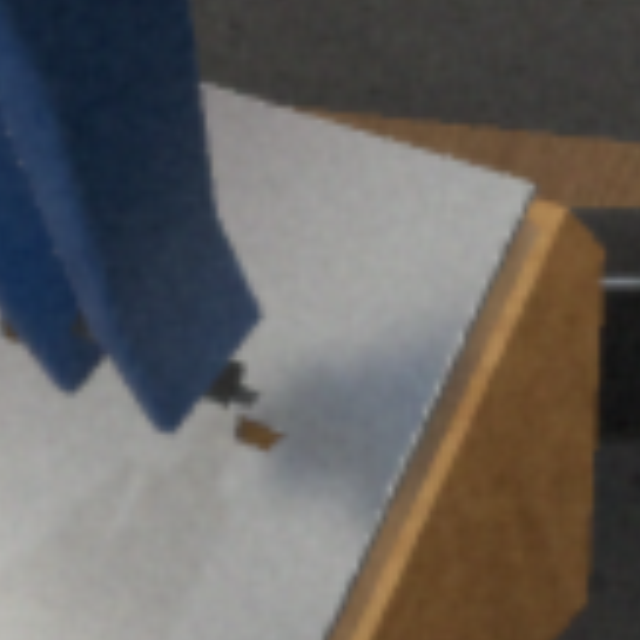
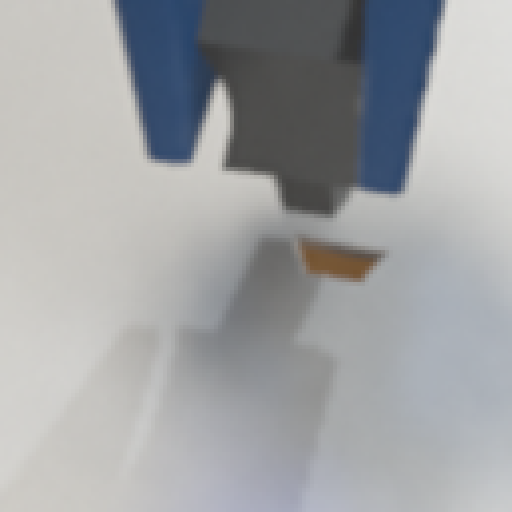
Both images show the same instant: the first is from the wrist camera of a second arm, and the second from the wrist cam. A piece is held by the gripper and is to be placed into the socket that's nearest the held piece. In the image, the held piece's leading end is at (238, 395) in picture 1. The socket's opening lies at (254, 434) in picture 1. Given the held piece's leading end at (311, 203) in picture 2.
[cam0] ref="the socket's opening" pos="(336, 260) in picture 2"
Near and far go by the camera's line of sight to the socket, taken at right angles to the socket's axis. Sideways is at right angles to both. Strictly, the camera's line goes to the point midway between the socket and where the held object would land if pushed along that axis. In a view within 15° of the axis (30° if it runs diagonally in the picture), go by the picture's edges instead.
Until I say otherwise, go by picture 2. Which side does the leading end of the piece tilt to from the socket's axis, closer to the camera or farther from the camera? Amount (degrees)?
0°

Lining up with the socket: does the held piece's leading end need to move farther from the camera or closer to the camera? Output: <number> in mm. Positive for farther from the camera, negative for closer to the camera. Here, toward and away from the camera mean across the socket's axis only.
-5.0

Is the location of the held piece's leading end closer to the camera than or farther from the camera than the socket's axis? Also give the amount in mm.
farther, 5.0 mm
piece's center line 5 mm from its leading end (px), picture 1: (220, 385)
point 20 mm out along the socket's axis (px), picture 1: (182, 394)
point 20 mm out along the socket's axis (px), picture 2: (328, 163)
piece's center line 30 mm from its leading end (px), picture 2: (291, 27)
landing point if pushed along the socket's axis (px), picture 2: (312, 218)
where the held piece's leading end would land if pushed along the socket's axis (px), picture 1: (249, 402)
